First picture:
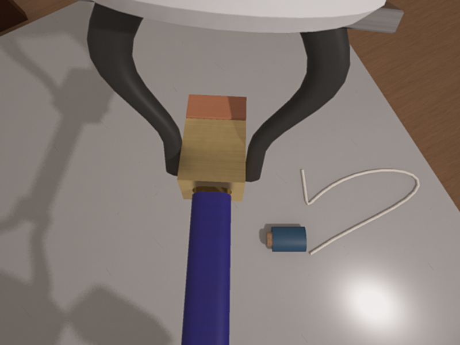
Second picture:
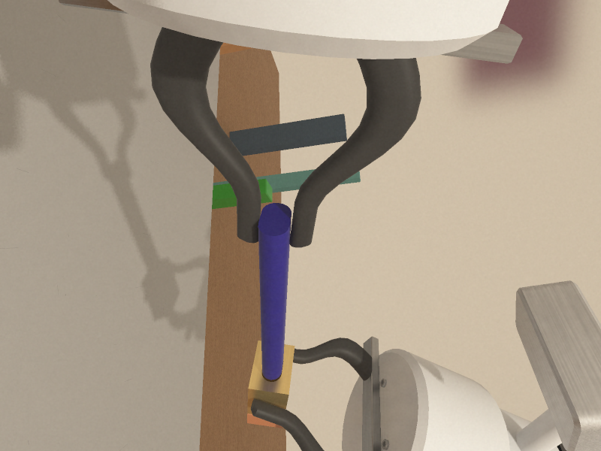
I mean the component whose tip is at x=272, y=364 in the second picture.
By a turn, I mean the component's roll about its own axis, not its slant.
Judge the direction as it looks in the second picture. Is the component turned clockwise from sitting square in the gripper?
Yes
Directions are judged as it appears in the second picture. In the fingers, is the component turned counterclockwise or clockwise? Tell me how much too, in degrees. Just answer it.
Clockwise, 3 deg
